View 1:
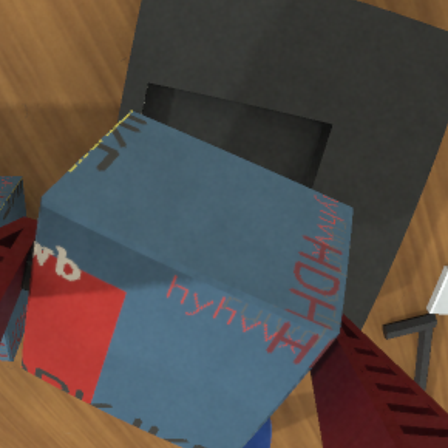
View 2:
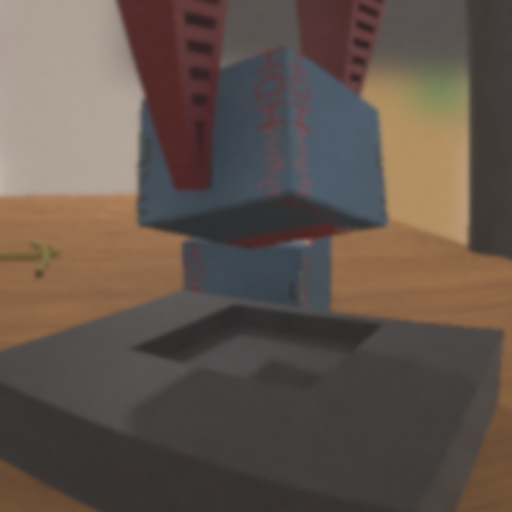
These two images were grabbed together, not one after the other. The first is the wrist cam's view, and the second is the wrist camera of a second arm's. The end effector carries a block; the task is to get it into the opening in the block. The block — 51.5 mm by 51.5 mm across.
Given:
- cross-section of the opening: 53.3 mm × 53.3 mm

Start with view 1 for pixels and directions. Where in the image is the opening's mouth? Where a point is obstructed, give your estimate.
(220, 190)
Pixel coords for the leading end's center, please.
(205, 243)
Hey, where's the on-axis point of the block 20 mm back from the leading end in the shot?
(178, 298)
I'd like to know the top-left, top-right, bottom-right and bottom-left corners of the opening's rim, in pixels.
(147, 82), (332, 124), (279, 280), (114, 250)
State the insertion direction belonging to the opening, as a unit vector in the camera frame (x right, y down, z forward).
[0.00, -0.38, 0.92]
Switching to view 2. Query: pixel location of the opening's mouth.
(263, 338)
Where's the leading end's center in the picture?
(266, 227)
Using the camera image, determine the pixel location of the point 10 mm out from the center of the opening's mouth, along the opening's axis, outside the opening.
(262, 304)
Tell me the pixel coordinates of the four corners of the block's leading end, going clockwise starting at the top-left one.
(139, 226), (291, 194), (385, 227), (250, 249)
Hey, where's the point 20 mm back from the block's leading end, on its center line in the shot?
(264, 159)
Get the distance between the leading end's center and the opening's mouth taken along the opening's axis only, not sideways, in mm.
30.6
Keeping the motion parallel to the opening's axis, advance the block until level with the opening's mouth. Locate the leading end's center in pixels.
(268, 332)
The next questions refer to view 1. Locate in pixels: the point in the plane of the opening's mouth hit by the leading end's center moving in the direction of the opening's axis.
(200, 190)
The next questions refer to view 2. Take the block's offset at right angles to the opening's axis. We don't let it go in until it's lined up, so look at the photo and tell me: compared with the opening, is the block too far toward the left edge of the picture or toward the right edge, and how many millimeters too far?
Toward the right edge, 1.6 mm
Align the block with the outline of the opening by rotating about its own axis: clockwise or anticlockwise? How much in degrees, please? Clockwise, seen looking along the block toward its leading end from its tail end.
6° anticlockwise
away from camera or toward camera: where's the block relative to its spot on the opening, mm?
away from camera, 5.4 mm
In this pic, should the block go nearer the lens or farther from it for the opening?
Nearer
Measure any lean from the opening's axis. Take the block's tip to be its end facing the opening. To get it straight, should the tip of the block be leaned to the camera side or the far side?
Lean it 20° to the far side.
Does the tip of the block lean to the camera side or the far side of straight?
It leans to the camera side, by 20°.
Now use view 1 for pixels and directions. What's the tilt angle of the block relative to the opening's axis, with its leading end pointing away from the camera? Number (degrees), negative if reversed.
-5
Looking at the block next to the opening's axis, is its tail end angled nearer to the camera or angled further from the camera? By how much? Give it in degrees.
5° further
